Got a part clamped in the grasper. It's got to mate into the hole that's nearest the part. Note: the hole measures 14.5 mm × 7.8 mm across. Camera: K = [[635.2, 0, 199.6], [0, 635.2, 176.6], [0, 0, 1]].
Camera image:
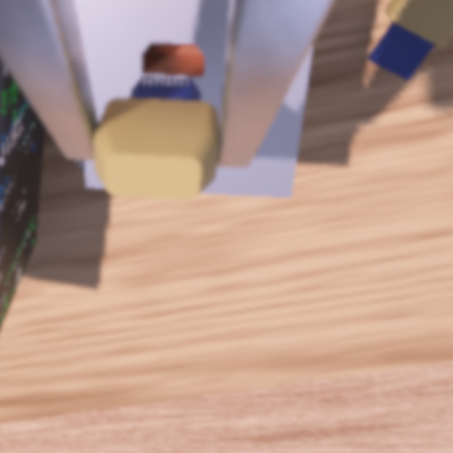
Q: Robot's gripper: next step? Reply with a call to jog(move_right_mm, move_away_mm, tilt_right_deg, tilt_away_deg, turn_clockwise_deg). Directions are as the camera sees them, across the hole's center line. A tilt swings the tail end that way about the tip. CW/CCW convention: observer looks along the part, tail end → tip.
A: jog(0.1, 0.2, 0, 0, 0)

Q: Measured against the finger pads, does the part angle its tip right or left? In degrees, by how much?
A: left, 0.1°

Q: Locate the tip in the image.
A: [166, 93]

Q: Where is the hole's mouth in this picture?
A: [172, 59]

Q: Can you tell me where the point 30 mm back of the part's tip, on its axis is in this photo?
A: [153, 170]

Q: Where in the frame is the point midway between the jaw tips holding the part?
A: [158, 153]

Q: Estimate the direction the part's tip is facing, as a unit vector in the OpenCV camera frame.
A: [0.02, -0.52, 0.85]

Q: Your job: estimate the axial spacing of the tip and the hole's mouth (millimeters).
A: 19.1 mm

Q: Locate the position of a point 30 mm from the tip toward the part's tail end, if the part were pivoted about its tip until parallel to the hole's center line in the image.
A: [152, 170]

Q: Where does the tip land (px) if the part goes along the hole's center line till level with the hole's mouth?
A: [172, 58]
